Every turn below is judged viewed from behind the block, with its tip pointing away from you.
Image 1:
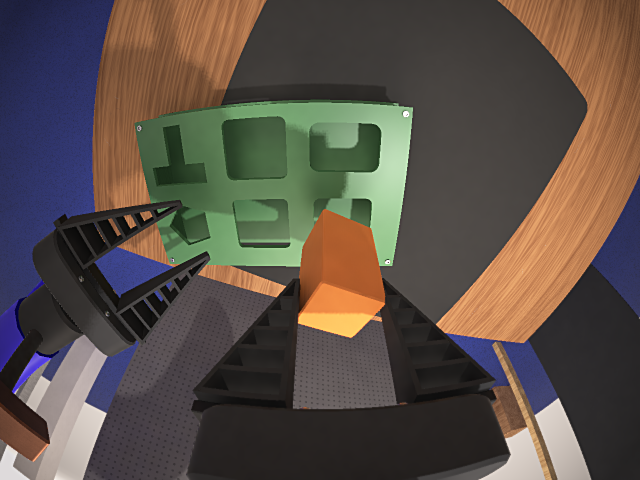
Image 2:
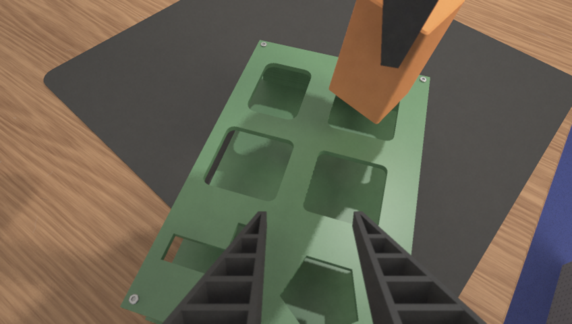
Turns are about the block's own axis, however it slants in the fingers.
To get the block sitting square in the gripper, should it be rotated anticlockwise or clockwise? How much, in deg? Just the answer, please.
anticlockwise, 25°

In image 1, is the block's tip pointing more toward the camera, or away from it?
away
